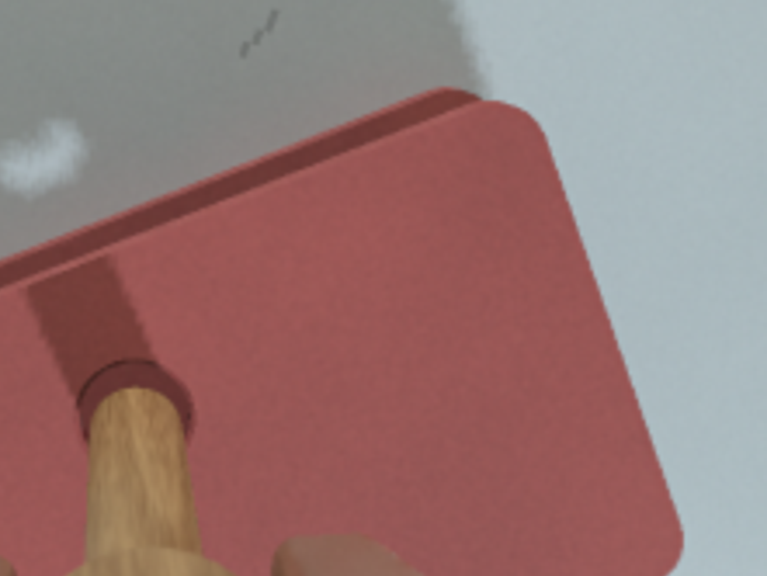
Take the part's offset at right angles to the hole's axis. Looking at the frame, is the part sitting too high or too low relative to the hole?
Too low
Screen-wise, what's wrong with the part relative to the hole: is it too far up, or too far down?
It's too far down on the screen.
